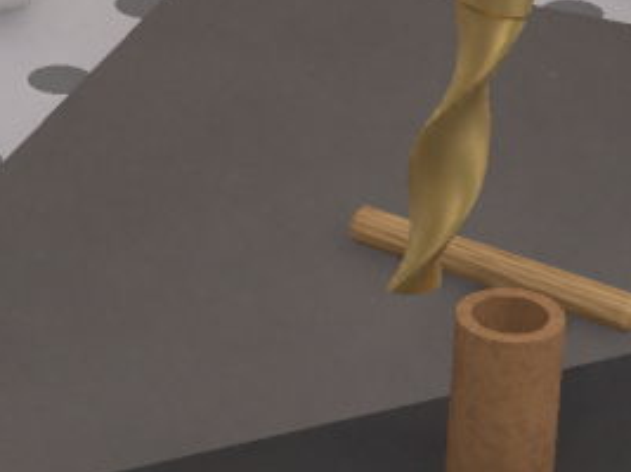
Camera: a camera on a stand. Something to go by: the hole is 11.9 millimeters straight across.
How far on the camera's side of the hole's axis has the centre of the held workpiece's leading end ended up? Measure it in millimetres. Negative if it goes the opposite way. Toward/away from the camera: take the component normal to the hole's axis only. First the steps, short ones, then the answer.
Lower end at [414, 284], hole at [510, 314]
Gap along the axis ≈ 8.0 mm
Pushed straight in, it lands at [411, 331]
Its miss has a component of 23.8 px closer to the camera
Scale that way ≈ 3.27 px/mm
Offset = 23.8 / 3.27 = 7.3 mm
So: 7.3
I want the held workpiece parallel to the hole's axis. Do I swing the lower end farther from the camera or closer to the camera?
farther
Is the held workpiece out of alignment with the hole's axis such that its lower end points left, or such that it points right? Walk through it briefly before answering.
Lower end at [414, 284]
30 mm back along its center line: [464, 104]
If it were straight, that would be at [425, 105]
The difference has a component of 38.2 px right
At about 6.82 px/mm, that's 38.2 / 6.82 = 5.6 mm
Its back end leans asin(5.6 / 30) = 11° that way, so its lower end points left
So: left
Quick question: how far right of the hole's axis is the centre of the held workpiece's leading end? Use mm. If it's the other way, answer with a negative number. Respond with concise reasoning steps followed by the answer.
Lower end at [414, 284], hole at [510, 314]
Gap along the axis ≈ 8.0 mm
Pushed straight in, it lands at [411, 331]
Its miss has a component of 97.8 px left
Scale that way ≈ 6.64 px/mm
Offset = 97.8 / 6.64 = 14.7 mm
So: -14.7
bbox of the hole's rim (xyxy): [471, 295, 549, 334]
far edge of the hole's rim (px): [511, 296]
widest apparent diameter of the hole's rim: 78 px
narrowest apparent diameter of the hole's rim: 38 px
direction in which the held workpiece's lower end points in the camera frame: [-0.23, 0.92, 0.32]
